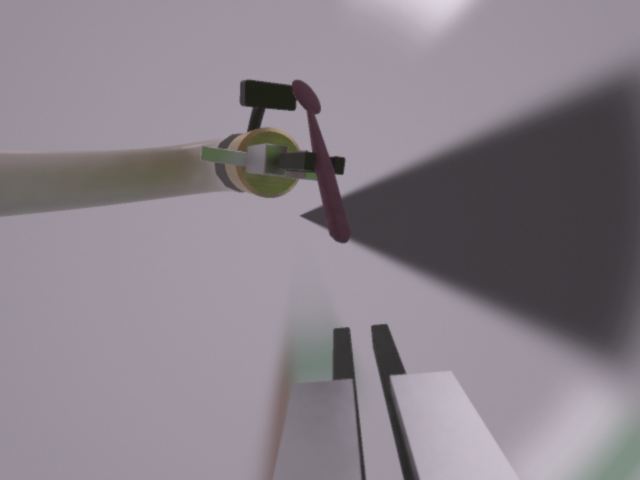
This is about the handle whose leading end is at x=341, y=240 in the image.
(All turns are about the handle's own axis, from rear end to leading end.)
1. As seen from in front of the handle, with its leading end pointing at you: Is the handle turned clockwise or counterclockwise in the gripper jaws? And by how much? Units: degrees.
16.0° clockwise

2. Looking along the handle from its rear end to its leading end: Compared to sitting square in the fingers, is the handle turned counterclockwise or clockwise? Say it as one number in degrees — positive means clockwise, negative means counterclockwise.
-16.0

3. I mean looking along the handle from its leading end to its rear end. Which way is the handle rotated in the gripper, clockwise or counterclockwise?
clockwise
